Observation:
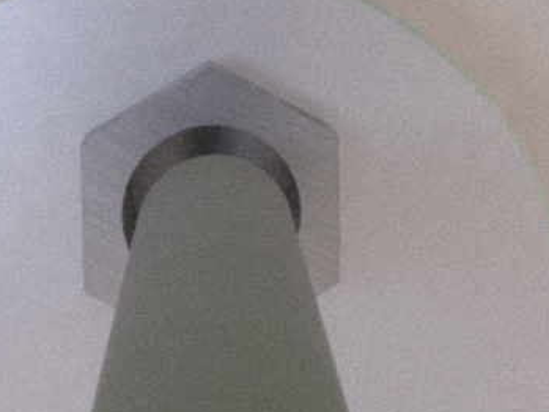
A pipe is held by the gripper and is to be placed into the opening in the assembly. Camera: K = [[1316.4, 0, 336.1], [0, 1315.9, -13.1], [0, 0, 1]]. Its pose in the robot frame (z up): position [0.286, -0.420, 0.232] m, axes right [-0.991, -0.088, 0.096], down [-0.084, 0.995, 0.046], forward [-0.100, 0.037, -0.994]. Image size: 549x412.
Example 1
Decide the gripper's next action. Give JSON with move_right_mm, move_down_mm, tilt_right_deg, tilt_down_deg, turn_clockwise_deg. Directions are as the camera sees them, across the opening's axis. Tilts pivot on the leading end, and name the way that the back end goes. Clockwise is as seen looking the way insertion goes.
{"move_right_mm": -0.4, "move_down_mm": -0.8, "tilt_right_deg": 0, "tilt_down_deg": 0, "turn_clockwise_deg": 0}

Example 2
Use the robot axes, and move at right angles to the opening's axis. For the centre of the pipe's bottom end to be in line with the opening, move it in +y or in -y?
-y

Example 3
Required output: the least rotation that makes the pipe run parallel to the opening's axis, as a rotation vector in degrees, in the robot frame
[0, 0, 0]

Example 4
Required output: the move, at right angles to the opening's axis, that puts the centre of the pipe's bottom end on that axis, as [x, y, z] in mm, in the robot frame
[0.5, -0.8, 0.0]

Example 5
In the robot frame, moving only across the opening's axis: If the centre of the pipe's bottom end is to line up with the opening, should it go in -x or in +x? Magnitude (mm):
+x, 0.5 mm
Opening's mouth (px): [212, 213]
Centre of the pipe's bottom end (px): [215, 232]
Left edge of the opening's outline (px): [121, 215]
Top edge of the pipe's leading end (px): [214, 154]
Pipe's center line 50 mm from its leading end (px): [217, 348]
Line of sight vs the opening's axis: 12°
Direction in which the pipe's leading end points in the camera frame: [-0.10, -0.05, 0.99]
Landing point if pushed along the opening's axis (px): [214, 219]
